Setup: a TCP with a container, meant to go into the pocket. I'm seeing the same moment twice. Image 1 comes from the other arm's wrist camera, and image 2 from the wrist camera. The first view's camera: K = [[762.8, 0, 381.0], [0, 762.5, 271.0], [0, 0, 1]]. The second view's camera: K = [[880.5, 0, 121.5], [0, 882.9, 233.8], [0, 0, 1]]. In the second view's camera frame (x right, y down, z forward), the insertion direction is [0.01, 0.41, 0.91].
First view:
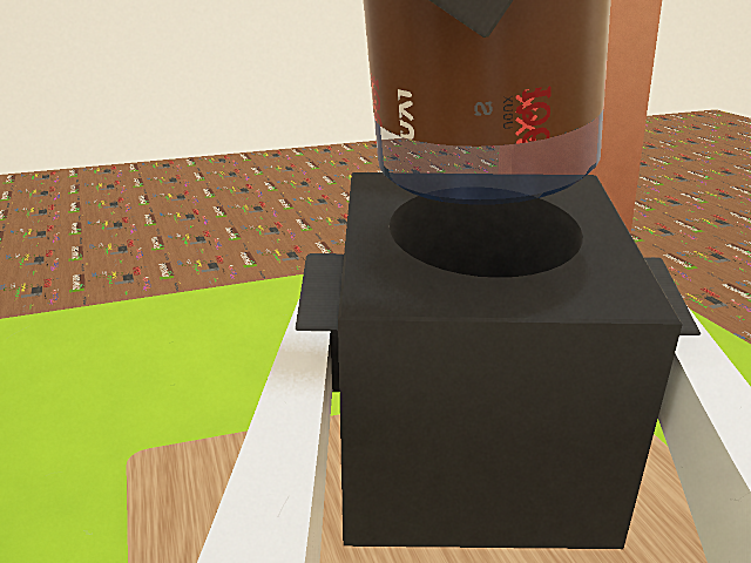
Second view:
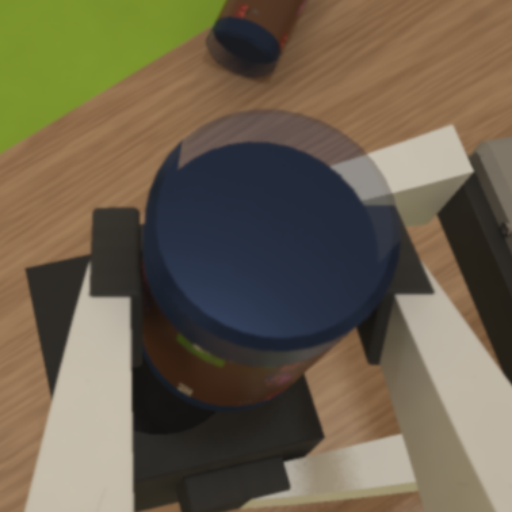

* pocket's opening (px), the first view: [485, 227]
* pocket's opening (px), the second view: [158, 353]
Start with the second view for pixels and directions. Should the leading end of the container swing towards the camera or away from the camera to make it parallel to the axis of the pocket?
towards
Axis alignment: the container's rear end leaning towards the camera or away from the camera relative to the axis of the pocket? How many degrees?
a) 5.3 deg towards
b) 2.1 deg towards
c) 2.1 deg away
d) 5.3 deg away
a
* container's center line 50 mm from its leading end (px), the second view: [249, 272]
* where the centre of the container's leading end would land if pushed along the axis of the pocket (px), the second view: [215, 351]
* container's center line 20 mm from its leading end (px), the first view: [486, 66]
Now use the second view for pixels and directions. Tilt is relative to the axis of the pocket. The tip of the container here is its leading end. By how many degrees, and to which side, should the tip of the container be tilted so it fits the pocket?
1.5° to the right
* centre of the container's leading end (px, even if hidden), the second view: [223, 325]
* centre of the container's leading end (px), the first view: [487, 161]
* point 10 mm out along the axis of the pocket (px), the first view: [488, 189]
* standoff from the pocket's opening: 23.9 mm
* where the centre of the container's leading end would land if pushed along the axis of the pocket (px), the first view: [478, 260]
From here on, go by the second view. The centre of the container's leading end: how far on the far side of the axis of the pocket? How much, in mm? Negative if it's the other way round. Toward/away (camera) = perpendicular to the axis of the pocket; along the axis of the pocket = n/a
4.3
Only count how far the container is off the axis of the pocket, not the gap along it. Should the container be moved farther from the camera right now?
No
